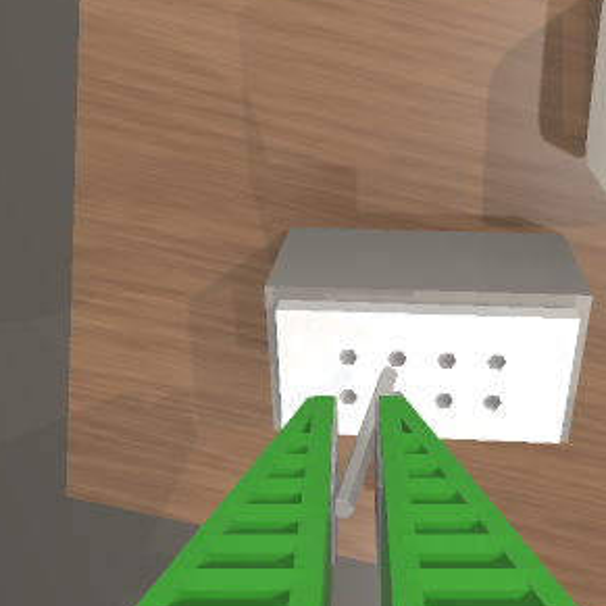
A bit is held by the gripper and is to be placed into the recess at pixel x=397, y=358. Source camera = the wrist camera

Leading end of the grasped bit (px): (389, 373)
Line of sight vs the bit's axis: 25 degrees
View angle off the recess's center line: 28 degrees
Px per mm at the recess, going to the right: 4.6
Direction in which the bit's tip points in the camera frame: [0.18, -0.44, 0.88]
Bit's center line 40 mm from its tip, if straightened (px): (380, 497)
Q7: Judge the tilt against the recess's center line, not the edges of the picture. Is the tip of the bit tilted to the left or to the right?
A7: The tip is tilted to the right.
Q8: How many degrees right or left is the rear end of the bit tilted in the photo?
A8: 6° left.
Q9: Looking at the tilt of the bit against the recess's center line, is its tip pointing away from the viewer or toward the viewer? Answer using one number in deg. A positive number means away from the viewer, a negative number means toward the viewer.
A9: +5
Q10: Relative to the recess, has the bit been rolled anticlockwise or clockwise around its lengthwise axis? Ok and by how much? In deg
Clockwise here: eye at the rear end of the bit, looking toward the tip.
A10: Unclear from this view: somewhere between 10 degrees clockwise and 25 degrees anticlockwise. A closer look or another angle would help.
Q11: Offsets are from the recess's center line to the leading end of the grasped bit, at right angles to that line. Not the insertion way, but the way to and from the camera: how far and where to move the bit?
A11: 3.6 mm farther from the camera
